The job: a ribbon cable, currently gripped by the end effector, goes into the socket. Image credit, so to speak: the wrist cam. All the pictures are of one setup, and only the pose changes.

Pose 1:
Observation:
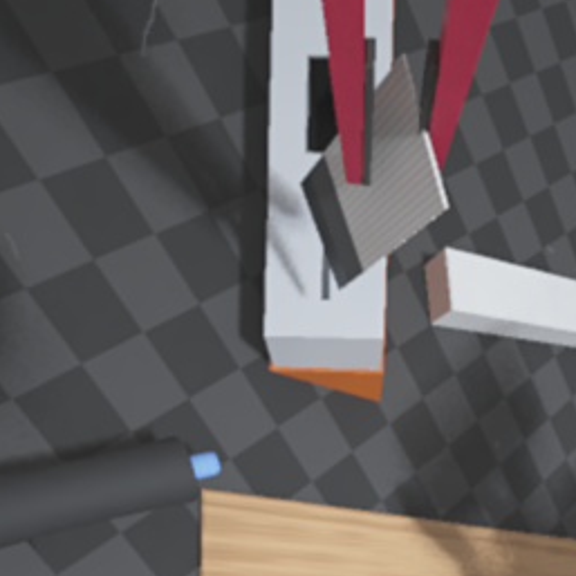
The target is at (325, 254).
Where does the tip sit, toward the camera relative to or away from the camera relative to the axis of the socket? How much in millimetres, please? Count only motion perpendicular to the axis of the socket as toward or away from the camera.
7.0 mm toward

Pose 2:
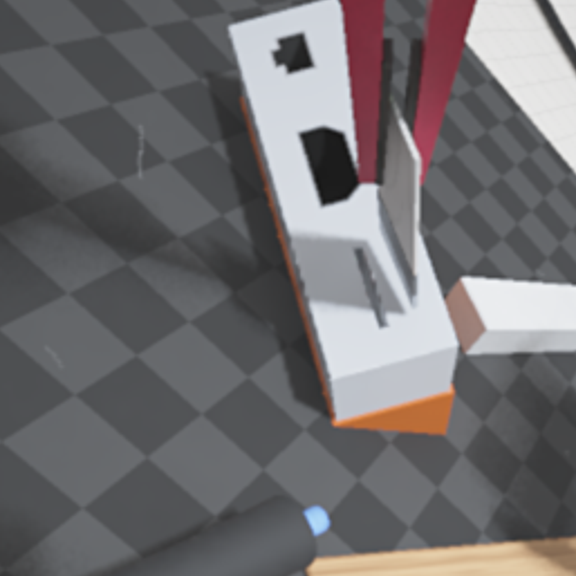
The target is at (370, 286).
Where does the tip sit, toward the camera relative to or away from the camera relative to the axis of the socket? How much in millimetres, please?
1.6 mm away

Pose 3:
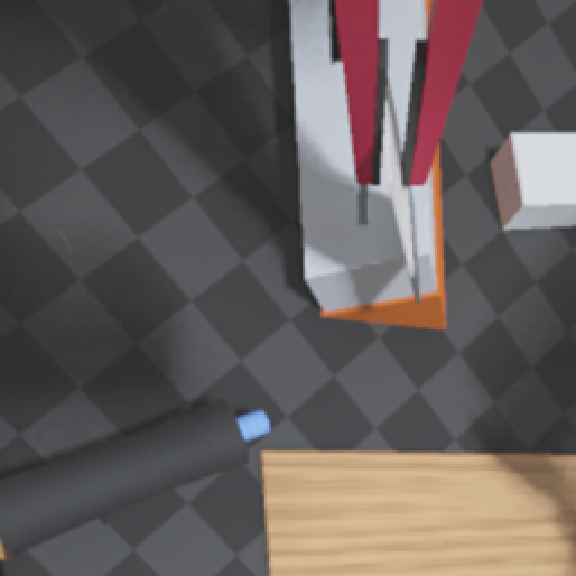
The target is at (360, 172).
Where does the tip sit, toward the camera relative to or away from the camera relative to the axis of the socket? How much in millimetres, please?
22.6 mm toward
